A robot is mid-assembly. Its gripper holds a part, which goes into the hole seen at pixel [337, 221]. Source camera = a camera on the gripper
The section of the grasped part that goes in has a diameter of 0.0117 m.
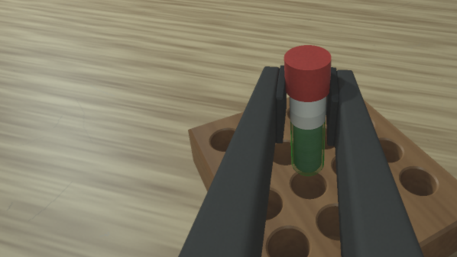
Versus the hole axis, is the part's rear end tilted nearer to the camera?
Yes
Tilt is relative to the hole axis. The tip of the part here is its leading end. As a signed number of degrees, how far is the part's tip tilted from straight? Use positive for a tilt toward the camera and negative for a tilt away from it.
-2°
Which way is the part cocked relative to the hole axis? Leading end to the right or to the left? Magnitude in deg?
2° right
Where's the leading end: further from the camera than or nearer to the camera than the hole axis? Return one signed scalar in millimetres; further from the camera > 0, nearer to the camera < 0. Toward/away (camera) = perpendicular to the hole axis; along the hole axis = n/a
4
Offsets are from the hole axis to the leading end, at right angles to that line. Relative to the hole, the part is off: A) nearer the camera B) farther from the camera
B
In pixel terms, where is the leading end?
(307, 164)
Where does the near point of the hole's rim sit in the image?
(336, 239)
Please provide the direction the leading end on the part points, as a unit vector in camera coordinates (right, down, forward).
[0.02, 0.84, 0.55]
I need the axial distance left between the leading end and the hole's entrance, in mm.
25
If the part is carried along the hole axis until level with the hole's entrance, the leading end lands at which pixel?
(305, 209)
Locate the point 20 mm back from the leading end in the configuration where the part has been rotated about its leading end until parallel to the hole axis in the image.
(309, 122)
